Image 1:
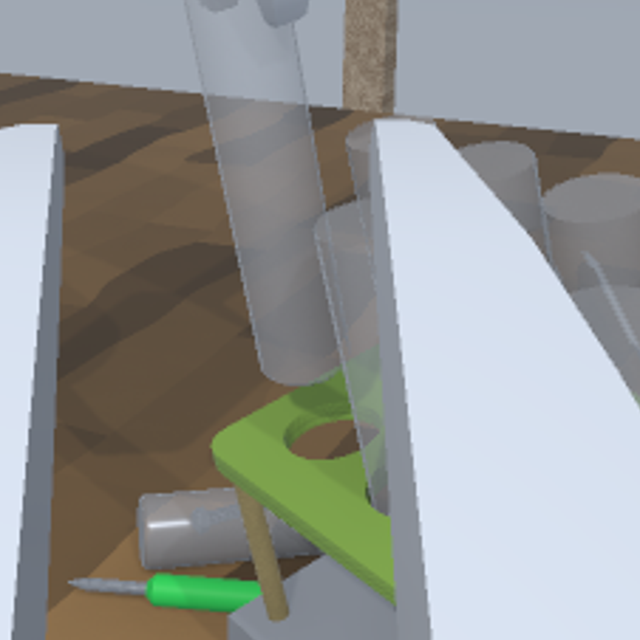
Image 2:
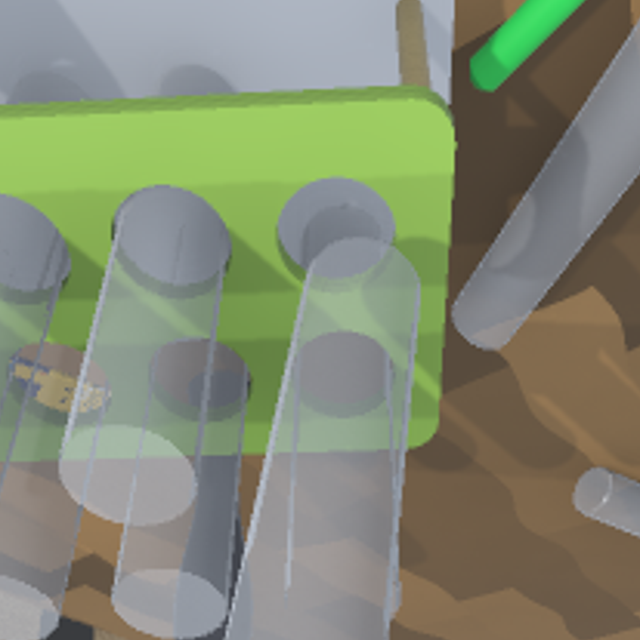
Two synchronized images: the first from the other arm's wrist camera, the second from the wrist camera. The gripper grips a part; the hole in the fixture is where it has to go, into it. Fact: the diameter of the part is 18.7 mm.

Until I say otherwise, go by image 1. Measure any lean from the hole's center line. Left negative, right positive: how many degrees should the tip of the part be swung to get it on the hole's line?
2°

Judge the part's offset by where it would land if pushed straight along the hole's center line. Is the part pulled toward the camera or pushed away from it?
pushed

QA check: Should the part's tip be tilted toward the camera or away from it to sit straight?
The tip should be tilted 6° toward the camera.

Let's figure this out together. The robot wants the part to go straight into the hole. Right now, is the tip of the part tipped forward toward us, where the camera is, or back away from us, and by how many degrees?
Back away from us, 6 degrees.

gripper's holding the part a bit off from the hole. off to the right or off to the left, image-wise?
to the left

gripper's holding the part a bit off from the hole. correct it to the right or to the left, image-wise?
to the right

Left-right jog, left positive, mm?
-2.1 mm
